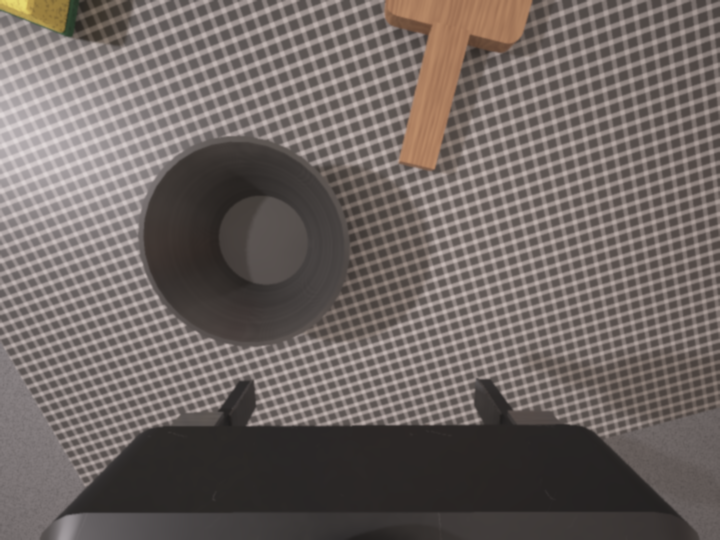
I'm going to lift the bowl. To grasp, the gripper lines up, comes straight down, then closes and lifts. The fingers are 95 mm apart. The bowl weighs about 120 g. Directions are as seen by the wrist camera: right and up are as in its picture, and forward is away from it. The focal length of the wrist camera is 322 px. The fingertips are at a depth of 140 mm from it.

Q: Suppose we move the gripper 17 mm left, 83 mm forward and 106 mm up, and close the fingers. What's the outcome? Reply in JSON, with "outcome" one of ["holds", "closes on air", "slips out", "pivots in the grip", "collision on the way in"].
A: {"outcome": "pivots in the grip"}

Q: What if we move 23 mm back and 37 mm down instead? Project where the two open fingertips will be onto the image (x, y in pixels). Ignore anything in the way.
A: [235, 517] and [496, 516]

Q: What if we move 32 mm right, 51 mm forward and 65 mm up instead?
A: [337, 250] and [498, 248]

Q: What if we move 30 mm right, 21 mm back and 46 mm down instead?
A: [317, 537] and [575, 537]

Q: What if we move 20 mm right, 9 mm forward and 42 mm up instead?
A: [304, 294] and [509, 293]

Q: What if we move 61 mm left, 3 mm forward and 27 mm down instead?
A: [120, 450] and [333, 450]

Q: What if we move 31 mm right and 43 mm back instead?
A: [313, 447] and [631, 446]

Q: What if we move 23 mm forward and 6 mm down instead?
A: [270, 387] and [458, 385]

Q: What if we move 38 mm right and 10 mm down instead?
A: [342, 415] and [561, 414]
